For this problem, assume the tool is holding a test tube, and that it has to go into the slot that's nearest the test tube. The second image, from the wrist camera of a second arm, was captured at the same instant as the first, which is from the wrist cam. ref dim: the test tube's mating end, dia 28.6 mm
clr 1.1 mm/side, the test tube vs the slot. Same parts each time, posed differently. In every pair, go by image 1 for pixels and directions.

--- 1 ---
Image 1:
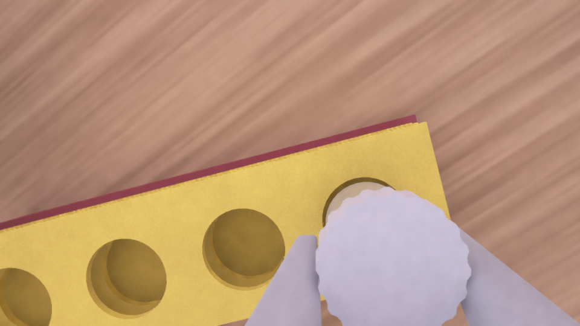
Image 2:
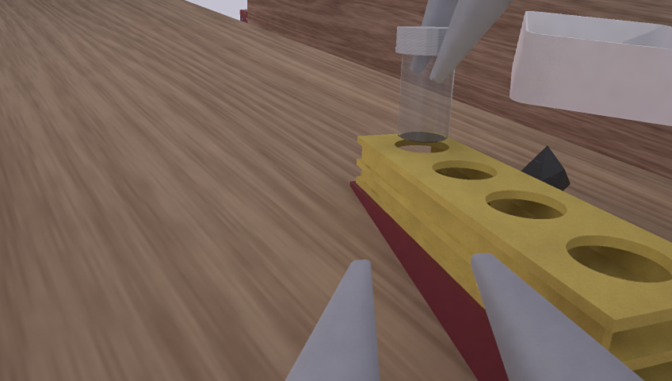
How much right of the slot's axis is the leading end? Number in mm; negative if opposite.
0.0

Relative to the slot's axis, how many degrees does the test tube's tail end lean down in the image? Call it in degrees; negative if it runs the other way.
0

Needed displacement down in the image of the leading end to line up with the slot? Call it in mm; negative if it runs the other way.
0.0
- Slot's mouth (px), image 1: (364, 219)
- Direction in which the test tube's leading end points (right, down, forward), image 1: [0.05, -0.07, 1.00]

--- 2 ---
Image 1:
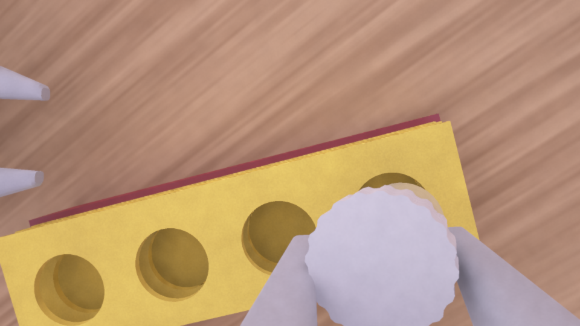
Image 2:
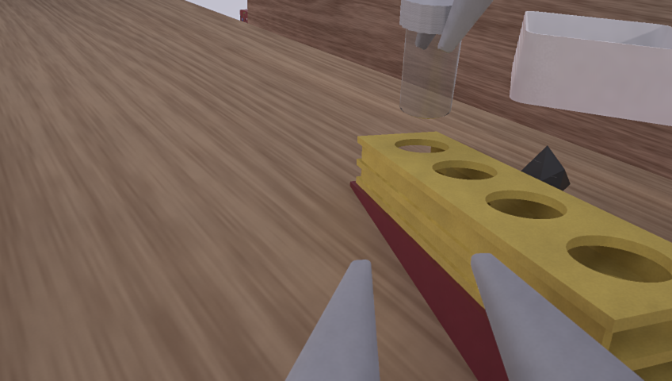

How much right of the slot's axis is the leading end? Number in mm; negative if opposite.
1.0

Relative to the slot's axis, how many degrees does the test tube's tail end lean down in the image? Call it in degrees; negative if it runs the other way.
-1

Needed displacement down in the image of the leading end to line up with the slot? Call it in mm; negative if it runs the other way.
-0.4
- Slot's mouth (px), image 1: (392, 211)
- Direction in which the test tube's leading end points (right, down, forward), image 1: [0.31, -0.06, 0.95]

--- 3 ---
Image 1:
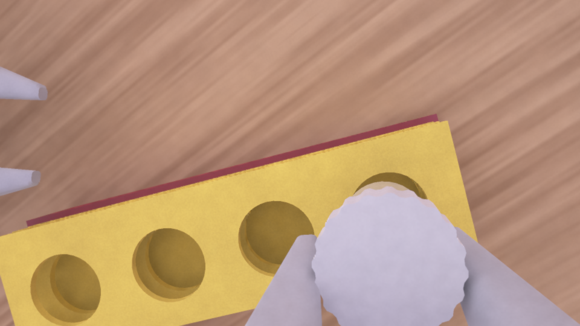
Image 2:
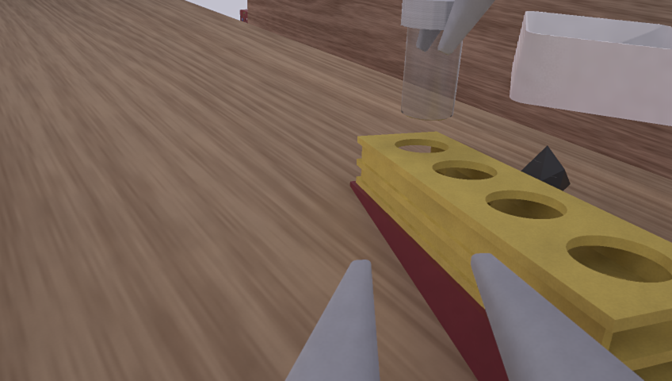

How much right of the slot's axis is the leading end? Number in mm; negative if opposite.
-4.0

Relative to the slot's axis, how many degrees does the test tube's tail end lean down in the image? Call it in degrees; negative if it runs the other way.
0

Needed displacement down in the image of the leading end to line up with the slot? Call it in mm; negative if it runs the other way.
-0.4
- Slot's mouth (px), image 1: (389, 211)
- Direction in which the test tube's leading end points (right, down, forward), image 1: [0.17, -0.07, 0.98]

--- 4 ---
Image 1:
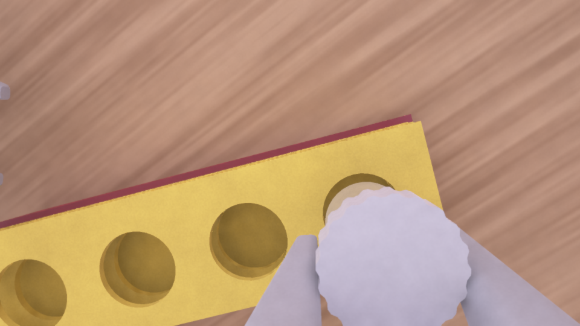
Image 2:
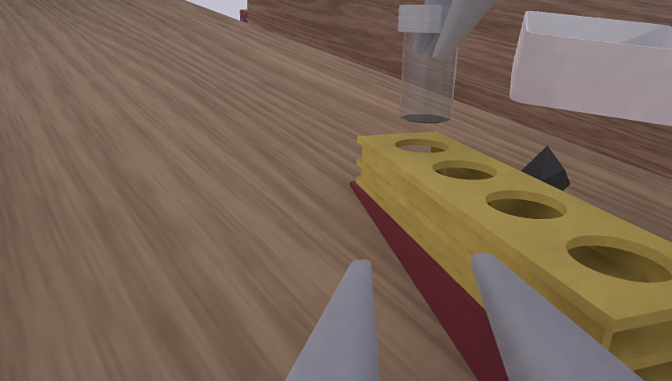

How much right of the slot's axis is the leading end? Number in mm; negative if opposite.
-0.5

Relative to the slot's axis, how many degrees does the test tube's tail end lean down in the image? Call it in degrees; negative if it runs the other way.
0

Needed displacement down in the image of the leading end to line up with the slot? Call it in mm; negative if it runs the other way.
-0.4
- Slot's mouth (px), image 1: (362, 213)
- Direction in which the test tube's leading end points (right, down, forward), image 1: [0.05, -0.07, 1.00]
